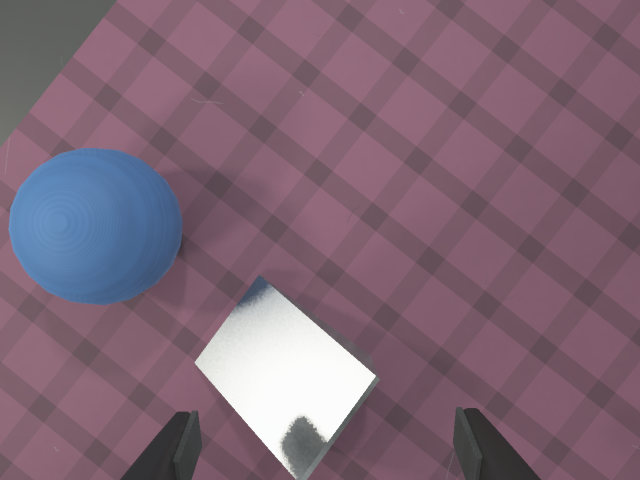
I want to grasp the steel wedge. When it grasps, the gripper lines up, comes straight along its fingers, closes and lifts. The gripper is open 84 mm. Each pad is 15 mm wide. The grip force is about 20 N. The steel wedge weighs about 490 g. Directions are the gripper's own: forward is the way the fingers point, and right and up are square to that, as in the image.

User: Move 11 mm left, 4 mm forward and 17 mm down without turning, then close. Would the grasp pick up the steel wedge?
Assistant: No.

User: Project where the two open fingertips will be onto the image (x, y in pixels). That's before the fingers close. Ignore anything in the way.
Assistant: [176, 460] and [415, 457]

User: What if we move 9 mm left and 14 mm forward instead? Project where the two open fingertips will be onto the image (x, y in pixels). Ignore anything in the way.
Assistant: [185, 401] and [419, 398]

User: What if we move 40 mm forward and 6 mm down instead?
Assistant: [224, 371] and [427, 369]
